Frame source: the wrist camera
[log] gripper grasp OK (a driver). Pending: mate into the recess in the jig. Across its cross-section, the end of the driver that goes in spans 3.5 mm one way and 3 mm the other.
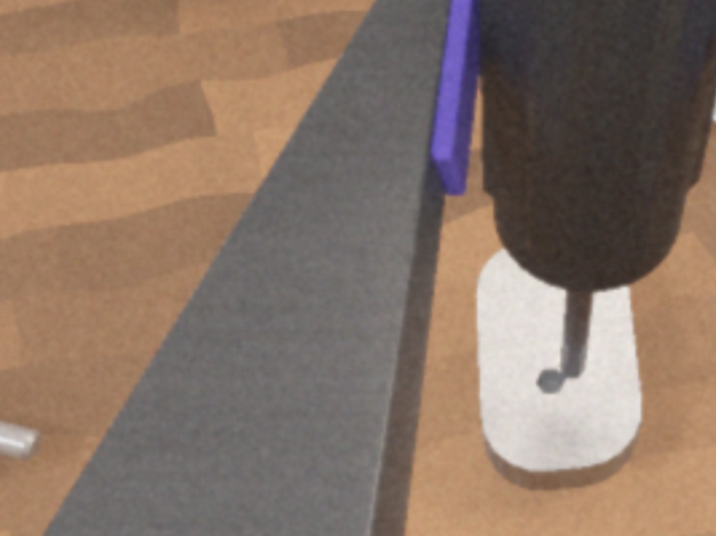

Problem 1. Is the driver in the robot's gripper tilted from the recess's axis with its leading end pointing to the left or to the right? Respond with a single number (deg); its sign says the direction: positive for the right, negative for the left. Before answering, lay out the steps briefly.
Leading end at (572, 369)
50 mm back along its center line: (592, 163)
If it were straight, that would be at (581, 164)
The difference has a component of 11.1 px to the right
At about 9.68 px/mm, that's 11.1 / 9.68 = 1.1 mm
Its back end leans asin(1.1 / 50) = 1° that way, so its leading end points to the left
=> -1

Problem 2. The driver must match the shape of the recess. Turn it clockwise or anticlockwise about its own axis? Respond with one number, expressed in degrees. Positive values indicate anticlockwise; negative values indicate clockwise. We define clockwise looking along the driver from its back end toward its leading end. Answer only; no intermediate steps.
8

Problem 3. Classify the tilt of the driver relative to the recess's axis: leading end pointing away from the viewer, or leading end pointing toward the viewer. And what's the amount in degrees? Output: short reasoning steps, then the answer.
If it were straight, the driver would be seen about 24° from end-on
It's seen about 25° from end-on
Its back end leans 25 - 24 = 1° away from the viewer, so its leading end points toward the viewer
=> 1° toward

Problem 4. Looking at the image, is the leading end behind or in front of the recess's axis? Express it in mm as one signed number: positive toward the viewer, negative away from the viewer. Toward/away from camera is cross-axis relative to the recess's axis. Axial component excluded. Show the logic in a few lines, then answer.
Leading end at (572, 369), recess at (550, 381)
Gap along the axis ≈ 7.5 mm
Pushed straight in, it lands at (571, 392)
Its miss has a component of 11.4 px toward the viewer
Scale that way ≈ 6.87 px/mm
Offset = 11.4 / 6.87 = 1.7 mm
=> 1.7
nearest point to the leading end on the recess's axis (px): (550, 357)
